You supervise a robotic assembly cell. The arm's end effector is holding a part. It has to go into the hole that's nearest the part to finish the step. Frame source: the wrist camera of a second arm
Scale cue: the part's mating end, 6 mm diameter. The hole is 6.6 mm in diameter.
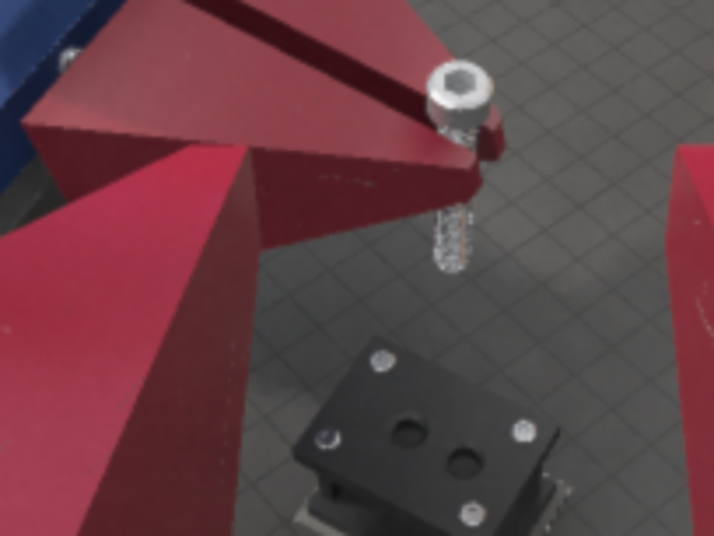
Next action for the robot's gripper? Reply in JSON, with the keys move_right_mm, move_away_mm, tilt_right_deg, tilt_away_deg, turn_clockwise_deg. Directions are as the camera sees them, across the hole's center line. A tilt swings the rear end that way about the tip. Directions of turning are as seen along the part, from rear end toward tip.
{"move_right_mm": 0.3, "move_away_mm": -0.2, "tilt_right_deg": -3, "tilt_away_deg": 0, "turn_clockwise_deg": 0}
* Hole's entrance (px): [463, 459]
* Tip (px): [451, 258]
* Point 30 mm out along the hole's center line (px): [459, 384]
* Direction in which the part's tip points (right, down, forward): [-0.03, 0.60, 0.80]
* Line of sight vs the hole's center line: 27°
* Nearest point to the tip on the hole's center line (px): [453, 259]
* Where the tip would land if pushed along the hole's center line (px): [462, 458]
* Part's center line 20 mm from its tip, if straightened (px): [447, 183]
